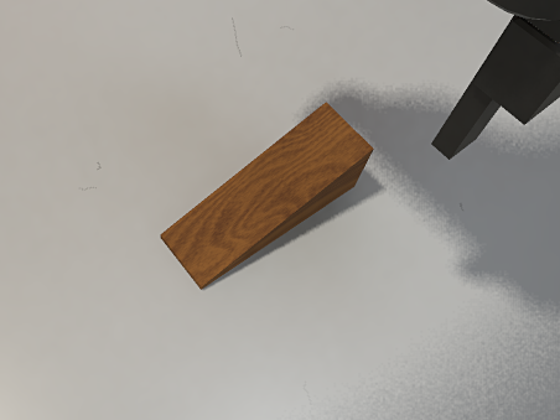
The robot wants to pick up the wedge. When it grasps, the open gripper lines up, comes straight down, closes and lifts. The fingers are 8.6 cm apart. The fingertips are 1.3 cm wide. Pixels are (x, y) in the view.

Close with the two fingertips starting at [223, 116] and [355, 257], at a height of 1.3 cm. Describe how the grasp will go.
It's held firmly, and lifts cleanly.
